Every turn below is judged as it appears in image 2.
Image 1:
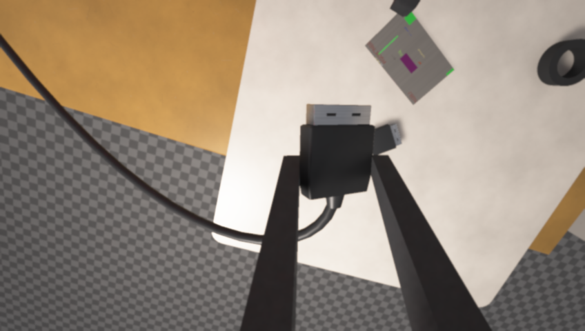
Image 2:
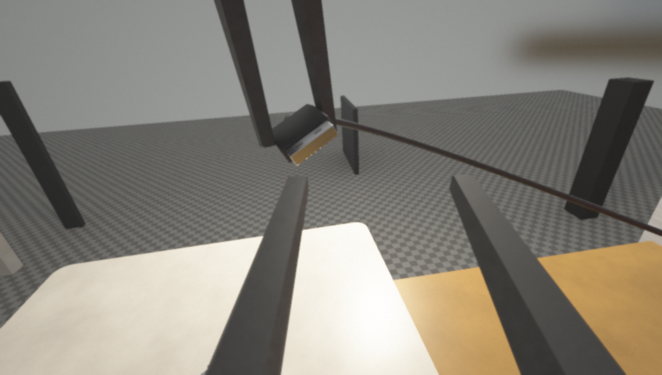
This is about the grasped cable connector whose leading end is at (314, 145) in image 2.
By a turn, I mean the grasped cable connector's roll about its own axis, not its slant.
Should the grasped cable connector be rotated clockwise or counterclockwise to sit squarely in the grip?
Clockwise
